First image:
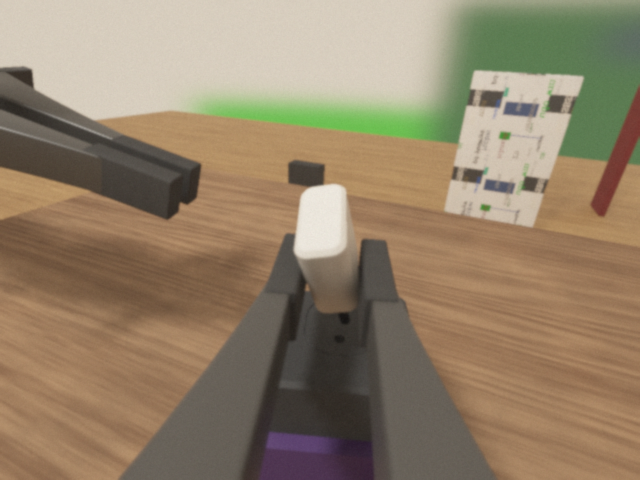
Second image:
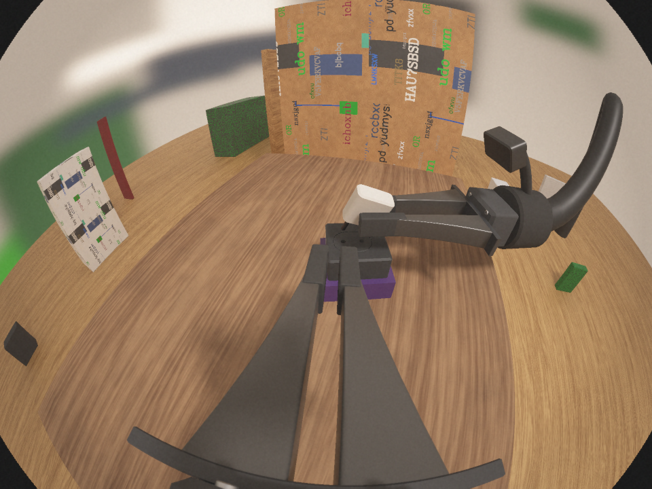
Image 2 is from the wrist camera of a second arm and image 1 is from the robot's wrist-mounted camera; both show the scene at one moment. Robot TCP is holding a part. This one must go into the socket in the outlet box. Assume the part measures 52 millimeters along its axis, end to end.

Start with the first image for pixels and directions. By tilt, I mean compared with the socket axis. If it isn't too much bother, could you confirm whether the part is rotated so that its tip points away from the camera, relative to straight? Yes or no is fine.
Yes

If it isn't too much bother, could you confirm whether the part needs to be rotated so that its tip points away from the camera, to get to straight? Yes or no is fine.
No

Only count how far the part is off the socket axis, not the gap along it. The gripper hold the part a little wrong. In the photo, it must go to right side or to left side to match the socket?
Left side

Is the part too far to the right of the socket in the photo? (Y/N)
Y

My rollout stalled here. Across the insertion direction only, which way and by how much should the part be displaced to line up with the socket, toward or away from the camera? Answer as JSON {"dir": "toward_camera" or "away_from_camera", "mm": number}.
{"dir": "toward_camera", "mm": 1}

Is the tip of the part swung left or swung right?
It's swung right.

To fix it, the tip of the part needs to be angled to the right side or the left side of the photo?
It needs to be angled to the left side.

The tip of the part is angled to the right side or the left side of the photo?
It is angled to the right side.
